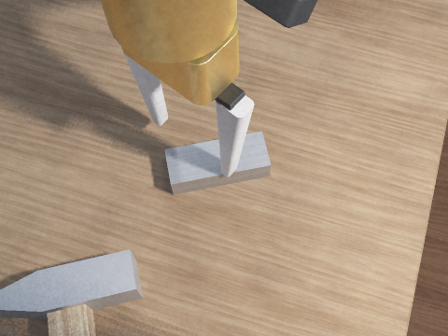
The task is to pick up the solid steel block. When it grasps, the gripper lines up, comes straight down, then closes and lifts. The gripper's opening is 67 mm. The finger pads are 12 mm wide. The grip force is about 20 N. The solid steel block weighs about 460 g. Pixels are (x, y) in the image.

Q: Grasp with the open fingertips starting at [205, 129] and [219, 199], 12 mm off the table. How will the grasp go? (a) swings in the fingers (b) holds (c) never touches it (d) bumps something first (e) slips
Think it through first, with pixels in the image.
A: Way in: clear.
The fingers overlap it by 10 mm from their tips.
Width at the pads: 32 mm
Once gripped, the pads press on it head-on.
Weight: about 460 g
Center of mass: [218, 162], 5 mm horizontally from the middle of where it's gripped
The pads can hold that.
Answer: b
